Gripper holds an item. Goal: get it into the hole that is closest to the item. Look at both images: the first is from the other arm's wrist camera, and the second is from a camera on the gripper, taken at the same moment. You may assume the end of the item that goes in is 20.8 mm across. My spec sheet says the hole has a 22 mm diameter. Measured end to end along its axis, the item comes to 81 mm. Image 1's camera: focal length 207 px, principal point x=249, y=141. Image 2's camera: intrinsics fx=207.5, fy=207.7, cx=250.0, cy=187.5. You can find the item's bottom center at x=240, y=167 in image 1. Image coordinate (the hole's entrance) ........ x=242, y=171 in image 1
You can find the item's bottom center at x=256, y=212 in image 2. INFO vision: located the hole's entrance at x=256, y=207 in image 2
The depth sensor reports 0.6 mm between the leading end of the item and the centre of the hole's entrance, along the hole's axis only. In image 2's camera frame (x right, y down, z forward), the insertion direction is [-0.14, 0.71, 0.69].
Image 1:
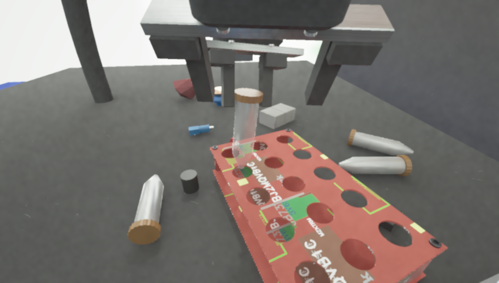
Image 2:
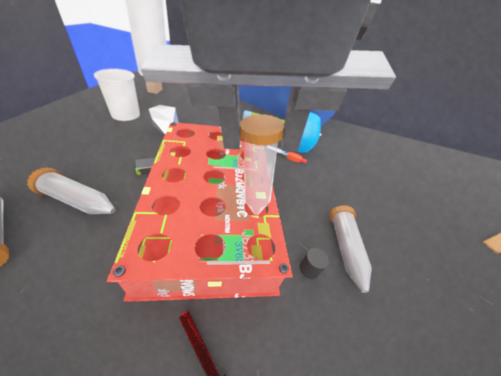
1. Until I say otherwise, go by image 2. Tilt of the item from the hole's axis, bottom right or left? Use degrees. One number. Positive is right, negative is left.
7
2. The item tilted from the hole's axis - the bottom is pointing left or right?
Right
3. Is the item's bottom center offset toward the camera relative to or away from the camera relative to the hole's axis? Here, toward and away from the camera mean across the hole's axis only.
Toward
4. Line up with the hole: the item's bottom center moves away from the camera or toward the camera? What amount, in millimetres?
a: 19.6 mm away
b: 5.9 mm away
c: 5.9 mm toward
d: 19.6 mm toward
b
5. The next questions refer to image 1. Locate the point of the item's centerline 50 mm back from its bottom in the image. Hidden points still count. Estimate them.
x=245, y=124
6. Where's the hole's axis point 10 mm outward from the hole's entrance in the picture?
x=242, y=163
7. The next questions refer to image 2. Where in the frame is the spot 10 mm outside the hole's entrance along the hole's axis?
x=258, y=199
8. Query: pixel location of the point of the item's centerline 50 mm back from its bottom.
x=259, y=166
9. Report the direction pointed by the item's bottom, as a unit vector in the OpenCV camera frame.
[-0.02, 0.71, 0.70]
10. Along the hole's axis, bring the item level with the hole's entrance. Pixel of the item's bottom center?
x=256, y=212
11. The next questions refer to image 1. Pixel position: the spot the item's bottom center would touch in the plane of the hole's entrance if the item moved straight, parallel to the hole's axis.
x=240, y=168
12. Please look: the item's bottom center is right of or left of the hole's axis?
Left
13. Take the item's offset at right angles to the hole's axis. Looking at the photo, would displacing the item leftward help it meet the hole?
No
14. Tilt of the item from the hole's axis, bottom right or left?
Left
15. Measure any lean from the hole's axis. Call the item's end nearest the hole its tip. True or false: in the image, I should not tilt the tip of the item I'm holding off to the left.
True
